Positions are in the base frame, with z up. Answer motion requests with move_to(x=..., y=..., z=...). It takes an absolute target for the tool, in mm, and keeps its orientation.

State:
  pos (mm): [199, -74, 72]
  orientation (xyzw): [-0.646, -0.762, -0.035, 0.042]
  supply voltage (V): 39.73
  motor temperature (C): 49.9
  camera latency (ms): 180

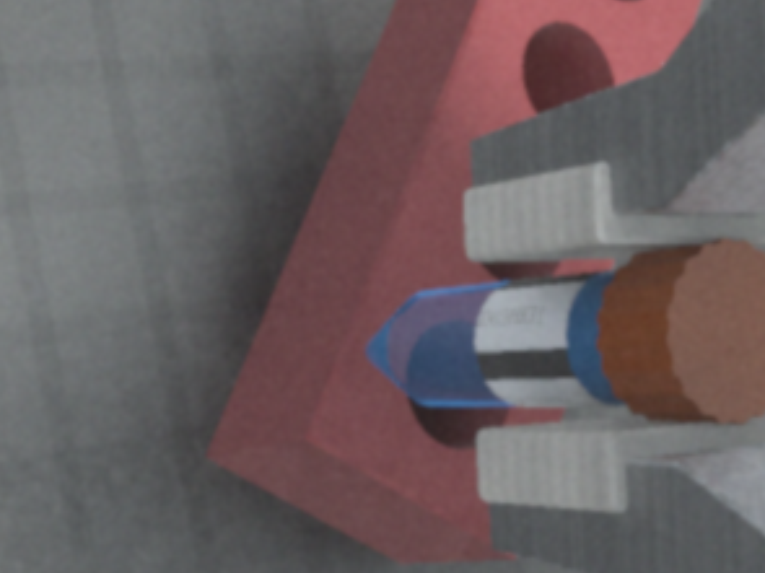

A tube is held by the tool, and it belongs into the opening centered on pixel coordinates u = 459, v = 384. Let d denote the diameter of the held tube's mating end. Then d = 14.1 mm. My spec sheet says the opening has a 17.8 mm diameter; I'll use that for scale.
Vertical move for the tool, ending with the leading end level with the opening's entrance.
move_to(x=199, y=-74, z=69)
